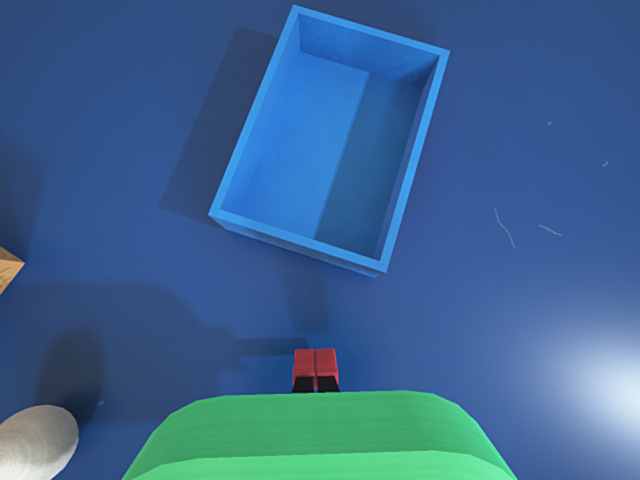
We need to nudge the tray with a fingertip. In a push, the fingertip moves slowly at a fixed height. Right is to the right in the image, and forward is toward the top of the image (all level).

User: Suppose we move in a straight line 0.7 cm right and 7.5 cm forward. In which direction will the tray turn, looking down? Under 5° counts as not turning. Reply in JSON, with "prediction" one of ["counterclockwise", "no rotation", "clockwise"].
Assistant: {"prediction": "no rotation"}

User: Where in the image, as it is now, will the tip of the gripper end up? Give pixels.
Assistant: [329, 203]
